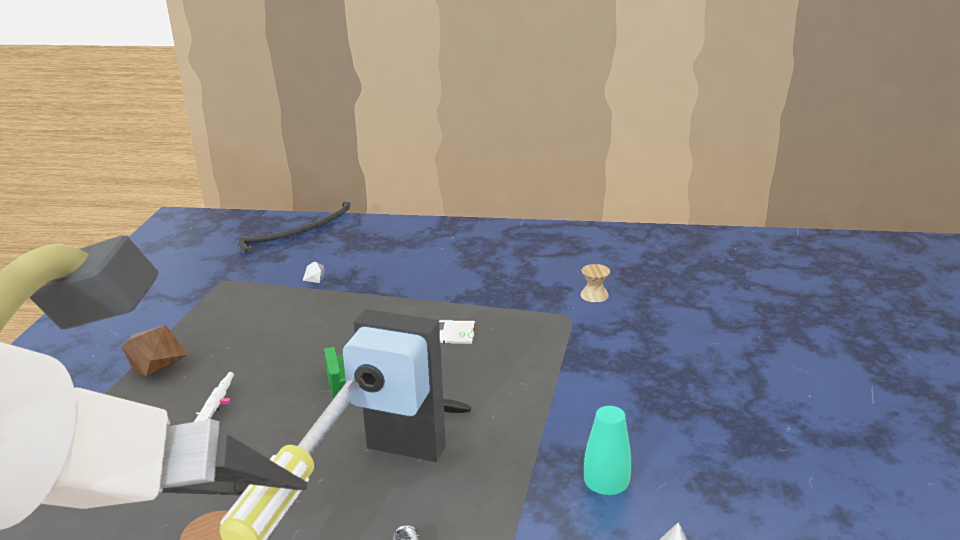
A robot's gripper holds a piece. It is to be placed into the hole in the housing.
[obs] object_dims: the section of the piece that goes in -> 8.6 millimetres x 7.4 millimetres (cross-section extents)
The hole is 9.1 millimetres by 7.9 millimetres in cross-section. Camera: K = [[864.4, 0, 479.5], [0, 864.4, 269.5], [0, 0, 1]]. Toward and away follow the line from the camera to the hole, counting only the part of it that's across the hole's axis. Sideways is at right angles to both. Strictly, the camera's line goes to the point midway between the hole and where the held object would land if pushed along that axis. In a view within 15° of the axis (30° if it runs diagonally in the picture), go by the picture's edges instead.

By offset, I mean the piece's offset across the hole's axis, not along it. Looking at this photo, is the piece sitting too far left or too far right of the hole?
It's sitting too far left.
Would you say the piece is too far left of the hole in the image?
Yes
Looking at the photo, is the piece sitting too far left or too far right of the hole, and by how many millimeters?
Too far left, 5.0 mm
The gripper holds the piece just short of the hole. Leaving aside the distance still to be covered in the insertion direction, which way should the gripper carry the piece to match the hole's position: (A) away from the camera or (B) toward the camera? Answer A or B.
B
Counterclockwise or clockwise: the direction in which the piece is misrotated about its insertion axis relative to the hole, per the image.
counterclockwise
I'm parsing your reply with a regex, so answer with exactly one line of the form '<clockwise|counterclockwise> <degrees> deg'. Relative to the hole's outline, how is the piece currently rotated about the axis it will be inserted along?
counterclockwise 21.7 deg
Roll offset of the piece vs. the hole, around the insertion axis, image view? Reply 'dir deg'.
ccw 21.7
